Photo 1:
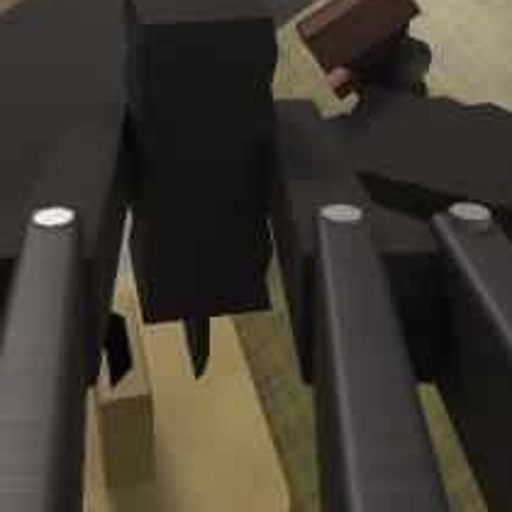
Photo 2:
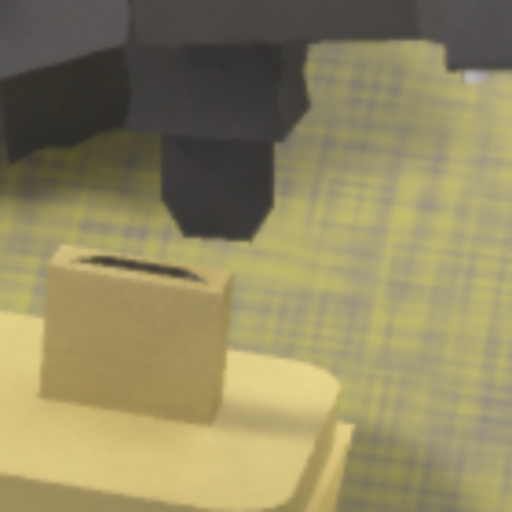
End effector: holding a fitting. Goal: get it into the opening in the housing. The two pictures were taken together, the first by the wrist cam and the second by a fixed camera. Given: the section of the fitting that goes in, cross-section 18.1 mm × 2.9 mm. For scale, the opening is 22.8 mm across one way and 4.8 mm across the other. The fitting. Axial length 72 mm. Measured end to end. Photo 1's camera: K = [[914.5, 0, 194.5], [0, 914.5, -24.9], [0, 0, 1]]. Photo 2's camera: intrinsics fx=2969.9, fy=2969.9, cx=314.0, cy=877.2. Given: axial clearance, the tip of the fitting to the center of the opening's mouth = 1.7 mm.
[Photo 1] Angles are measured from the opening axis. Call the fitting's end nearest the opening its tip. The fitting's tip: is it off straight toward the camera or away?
Toward, by 6°.
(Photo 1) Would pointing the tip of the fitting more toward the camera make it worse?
Yes
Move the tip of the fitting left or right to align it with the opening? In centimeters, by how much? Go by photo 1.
Left, 1.50 cm
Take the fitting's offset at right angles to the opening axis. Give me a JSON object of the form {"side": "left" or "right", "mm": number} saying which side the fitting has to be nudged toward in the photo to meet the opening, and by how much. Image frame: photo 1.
{"side": "left", "mm": 15.0}
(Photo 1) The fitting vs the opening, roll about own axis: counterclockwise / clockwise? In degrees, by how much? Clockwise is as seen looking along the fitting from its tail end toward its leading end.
Clockwise, 2 deg
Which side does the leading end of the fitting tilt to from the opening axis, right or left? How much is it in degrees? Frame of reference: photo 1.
Left, 1 deg
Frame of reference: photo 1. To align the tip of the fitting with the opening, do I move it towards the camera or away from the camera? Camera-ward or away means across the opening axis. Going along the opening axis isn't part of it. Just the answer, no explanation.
Away
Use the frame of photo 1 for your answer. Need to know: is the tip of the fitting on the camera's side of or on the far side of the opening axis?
Camera's side
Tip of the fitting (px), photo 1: (195, 360)
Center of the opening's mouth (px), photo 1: (116, 342)
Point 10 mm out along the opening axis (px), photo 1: (114, 302)
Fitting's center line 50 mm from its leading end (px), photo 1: (195, 117)
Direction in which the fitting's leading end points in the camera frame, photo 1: [0.00, 0.96, 0.29]
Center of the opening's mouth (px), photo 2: (142, 266)
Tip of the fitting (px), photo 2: (218, 238)
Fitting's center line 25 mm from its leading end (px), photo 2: (219, 78)
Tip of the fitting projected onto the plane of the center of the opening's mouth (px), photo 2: (217, 248)
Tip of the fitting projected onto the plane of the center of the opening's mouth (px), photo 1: (195, 367)
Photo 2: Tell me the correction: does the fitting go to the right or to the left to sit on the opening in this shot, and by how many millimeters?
To the left, 11.5 millimeters
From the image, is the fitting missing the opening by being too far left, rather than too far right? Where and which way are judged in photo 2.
No
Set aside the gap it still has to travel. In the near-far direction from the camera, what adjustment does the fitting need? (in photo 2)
Move it nearer the camera.
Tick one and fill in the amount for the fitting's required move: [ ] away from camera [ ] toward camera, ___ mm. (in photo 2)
Toward camera, 12.0 mm
